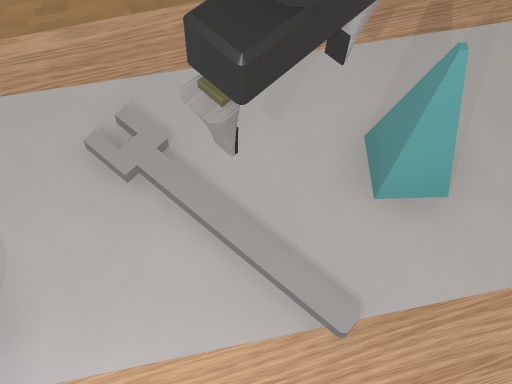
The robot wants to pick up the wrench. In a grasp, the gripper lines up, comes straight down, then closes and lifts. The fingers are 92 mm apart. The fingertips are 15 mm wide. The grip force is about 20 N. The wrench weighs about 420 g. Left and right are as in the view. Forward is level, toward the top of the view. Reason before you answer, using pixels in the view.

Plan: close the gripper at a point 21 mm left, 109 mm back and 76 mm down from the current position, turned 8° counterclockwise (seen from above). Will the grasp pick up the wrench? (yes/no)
Open fingertips: [198, 372] and [286, 258]
Their height above the table: 6 mm
Way in: a finger hits the wrench at [296, 261].
Answer: no
